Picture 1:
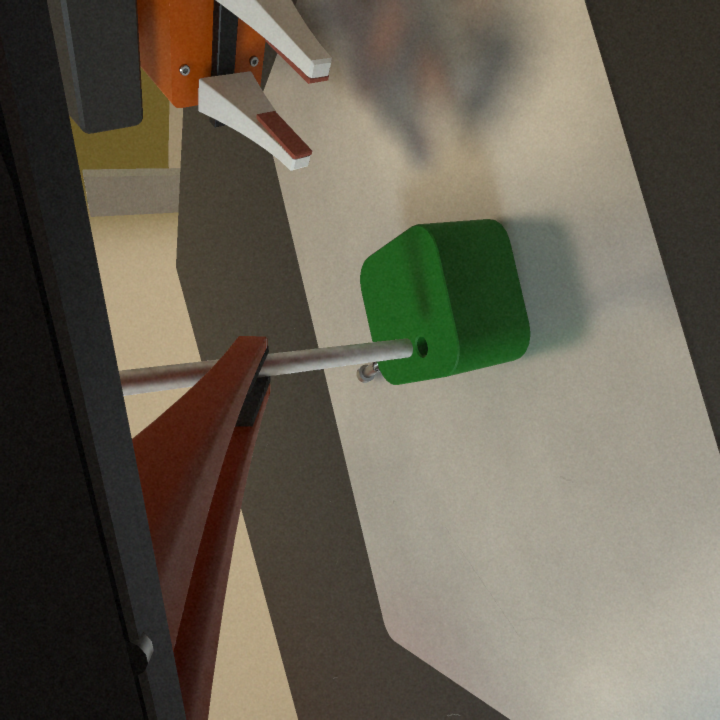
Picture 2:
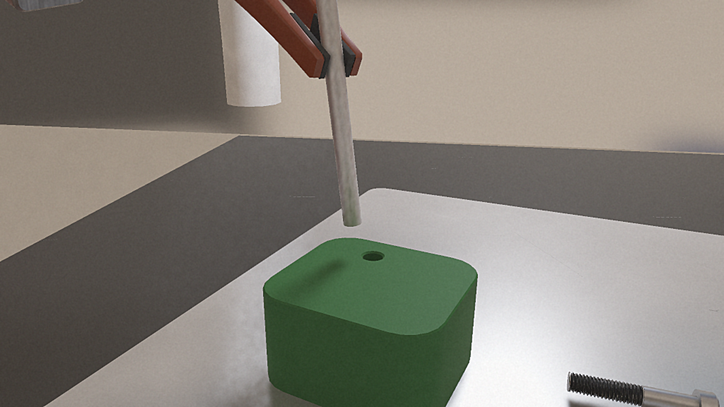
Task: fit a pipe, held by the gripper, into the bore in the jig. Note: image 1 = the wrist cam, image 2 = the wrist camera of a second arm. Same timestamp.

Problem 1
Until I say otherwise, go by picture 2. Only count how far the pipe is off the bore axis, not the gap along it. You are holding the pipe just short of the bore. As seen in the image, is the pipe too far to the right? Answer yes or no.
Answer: No
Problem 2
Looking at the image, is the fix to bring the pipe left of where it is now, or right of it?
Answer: The fix is to bring it right.
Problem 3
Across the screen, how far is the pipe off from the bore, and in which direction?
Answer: 7 mm to the left
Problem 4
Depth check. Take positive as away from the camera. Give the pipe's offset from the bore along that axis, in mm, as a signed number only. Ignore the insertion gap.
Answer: +3
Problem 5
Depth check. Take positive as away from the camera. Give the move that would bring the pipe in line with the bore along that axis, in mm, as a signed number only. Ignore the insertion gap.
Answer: -3
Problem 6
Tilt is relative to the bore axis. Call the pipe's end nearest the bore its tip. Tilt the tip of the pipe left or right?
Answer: Left
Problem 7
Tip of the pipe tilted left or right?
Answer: Right
